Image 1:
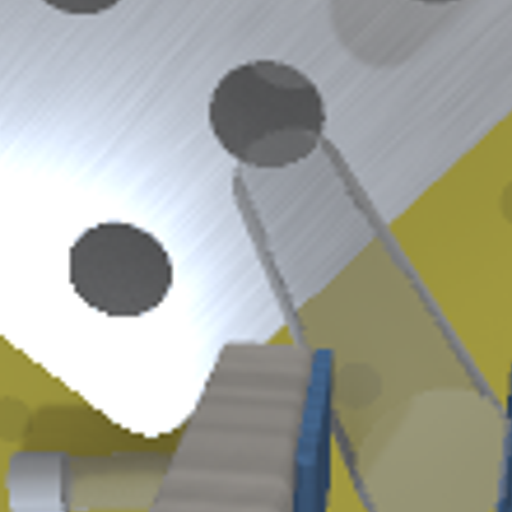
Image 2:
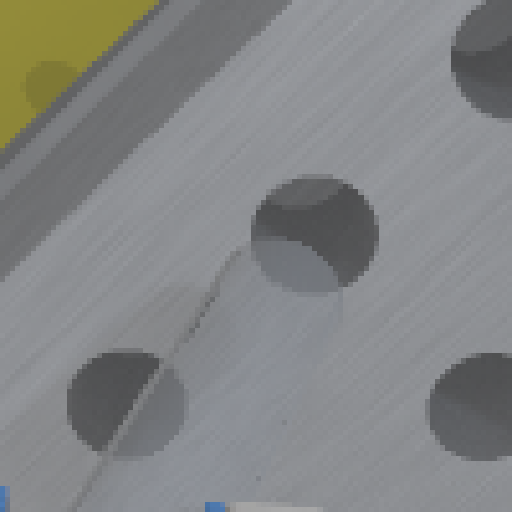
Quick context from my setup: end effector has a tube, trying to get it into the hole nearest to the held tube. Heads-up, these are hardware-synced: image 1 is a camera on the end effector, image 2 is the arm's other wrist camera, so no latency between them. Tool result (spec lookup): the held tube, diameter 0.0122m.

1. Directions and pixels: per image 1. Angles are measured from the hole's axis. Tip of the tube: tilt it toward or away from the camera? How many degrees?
Toward, 9°

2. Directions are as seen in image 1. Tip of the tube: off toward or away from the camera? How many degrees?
Away, 9°

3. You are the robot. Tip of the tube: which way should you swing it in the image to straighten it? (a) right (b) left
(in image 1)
a

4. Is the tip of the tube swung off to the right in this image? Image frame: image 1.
No.

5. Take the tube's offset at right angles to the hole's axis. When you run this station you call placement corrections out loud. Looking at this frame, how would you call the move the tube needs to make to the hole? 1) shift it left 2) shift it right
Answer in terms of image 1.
1

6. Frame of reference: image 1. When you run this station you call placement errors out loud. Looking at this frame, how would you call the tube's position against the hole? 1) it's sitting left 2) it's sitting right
2

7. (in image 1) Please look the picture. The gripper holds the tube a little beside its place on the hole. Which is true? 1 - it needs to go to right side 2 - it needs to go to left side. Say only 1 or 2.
2
